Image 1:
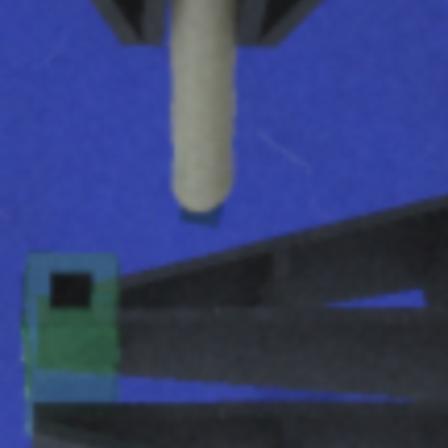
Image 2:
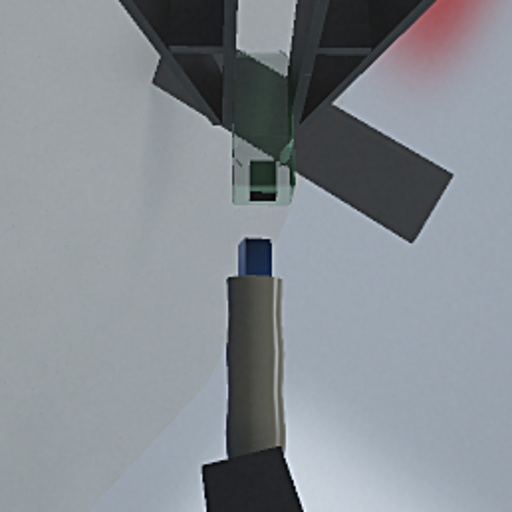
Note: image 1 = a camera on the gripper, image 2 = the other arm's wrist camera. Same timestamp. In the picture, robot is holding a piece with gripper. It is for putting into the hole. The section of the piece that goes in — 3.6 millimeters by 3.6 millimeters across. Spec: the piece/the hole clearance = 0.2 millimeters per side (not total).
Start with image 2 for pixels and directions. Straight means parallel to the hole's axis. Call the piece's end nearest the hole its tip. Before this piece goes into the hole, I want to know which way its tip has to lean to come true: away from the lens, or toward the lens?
Away from the lens
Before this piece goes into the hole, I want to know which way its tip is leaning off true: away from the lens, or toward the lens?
Toward the lens
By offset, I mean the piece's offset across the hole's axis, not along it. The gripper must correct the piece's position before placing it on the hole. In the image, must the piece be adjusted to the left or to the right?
To the right
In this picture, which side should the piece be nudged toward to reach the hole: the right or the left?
It should be nudged toward the right.
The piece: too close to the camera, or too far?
Too close
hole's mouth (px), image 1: [71, 290]
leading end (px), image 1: [203, 210]
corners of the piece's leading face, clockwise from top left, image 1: [187, 191], [226, 197], [218, 229], [179, 222]
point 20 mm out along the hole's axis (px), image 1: [68, 166]
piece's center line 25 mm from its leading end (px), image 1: [203, 31]
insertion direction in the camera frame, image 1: [-0.01, 0.63, 0.78]
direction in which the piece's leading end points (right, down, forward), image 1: [0.04, 0.63, 0.78]
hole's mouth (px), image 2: [263, 196]
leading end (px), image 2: [254, 241]
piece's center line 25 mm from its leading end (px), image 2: [255, 437]
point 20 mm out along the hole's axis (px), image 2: [265, 326]
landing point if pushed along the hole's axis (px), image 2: [253, 166]
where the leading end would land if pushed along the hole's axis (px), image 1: [197, 274]
